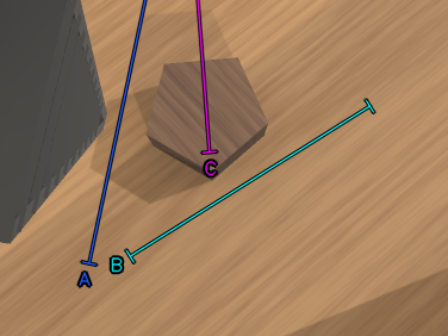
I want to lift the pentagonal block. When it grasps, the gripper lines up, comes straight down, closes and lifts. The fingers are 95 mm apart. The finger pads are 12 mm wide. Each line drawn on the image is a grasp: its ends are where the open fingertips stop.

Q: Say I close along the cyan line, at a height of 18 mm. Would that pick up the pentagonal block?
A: No
